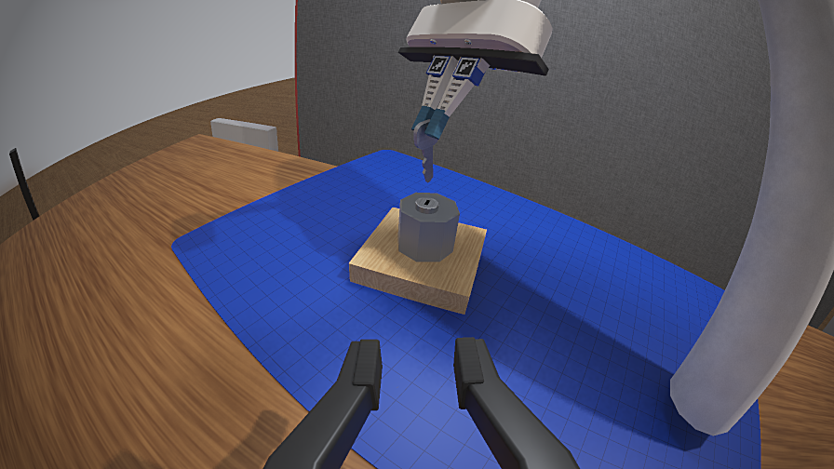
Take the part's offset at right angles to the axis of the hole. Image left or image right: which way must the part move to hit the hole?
Image right
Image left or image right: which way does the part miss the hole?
Image left
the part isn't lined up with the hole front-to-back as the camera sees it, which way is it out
forward, toward the camera
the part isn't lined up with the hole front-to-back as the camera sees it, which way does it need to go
back, away from the camera
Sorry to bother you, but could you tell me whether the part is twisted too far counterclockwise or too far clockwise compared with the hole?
Clockwise
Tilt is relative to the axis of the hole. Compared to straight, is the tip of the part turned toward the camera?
No
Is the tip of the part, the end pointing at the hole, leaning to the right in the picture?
Yes
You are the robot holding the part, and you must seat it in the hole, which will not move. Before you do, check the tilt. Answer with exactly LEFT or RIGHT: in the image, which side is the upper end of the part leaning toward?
LEFT
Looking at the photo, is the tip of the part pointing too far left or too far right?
It's pointing too far right.
